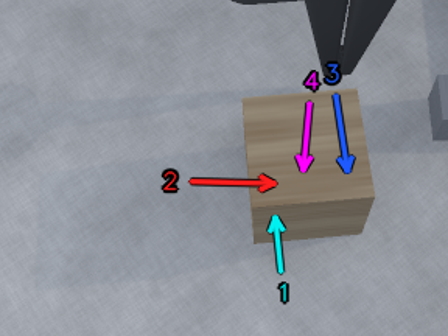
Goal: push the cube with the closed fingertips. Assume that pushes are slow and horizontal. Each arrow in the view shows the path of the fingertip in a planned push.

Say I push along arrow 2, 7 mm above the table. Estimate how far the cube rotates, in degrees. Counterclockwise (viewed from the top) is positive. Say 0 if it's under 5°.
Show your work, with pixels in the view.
The push goes from (191, 181) to (273, 183).
In the view, it goes mostly right.
The center of mass is at (303, 168). Projected to the push's height, it's at (302, 184).
The push's line passes through the center of mass.
Pushing right, through the center of mass, slides it with almost no turn.
Answer: 0
